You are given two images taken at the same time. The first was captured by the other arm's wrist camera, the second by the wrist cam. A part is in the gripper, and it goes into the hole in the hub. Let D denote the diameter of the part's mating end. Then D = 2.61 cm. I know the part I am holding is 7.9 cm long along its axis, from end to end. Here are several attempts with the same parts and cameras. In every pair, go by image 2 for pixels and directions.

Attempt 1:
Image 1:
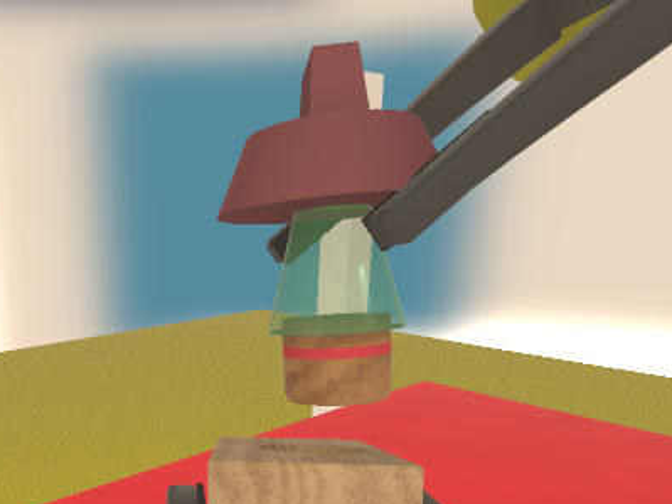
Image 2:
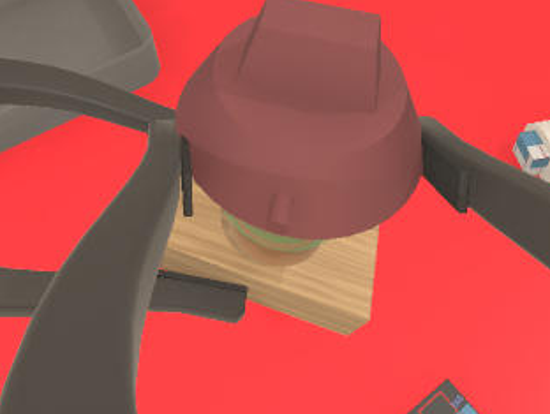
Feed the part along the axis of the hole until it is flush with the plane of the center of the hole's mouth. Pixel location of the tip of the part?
x=264, y=239

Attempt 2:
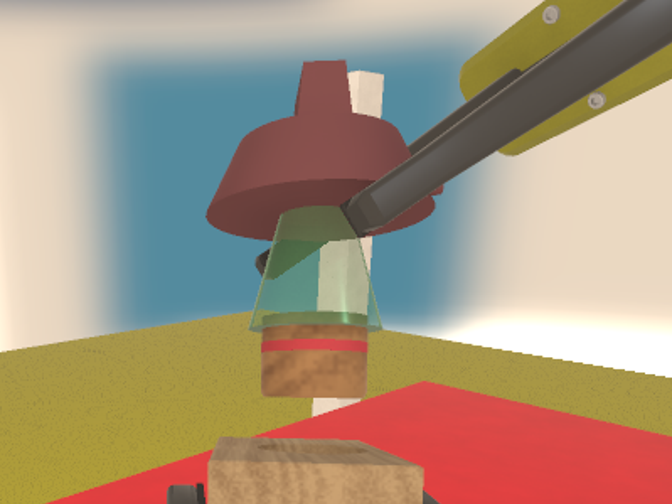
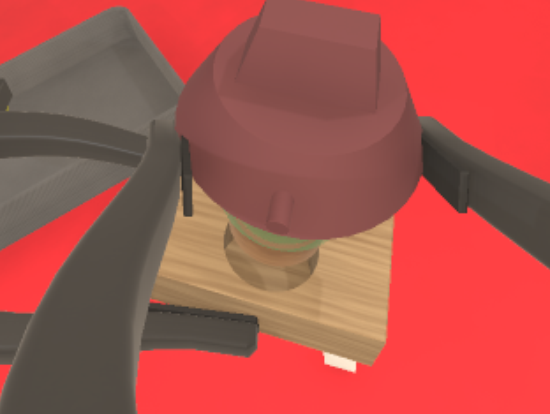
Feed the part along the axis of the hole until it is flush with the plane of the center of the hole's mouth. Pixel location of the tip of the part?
x=270, y=244

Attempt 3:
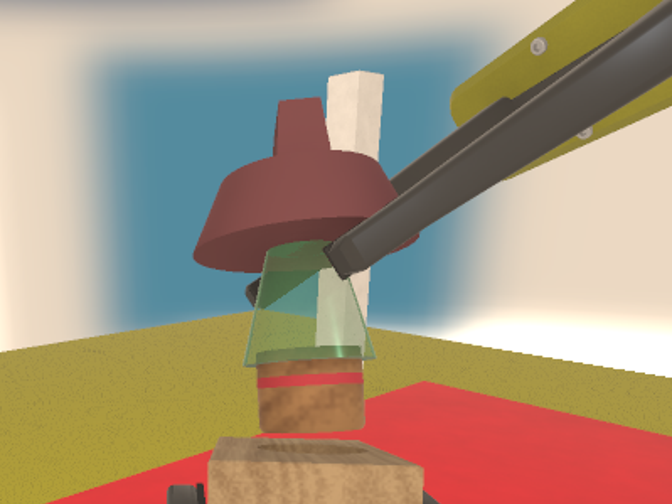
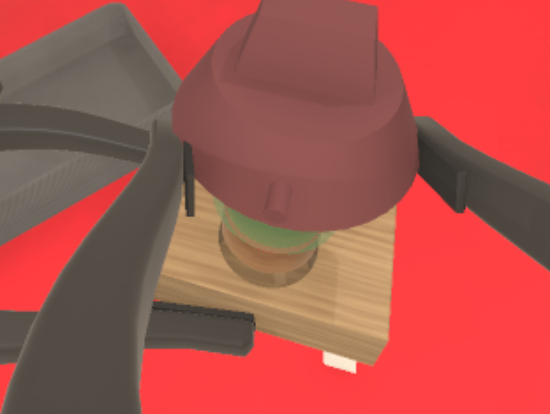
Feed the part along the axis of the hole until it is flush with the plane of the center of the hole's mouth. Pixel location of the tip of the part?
x=267, y=238
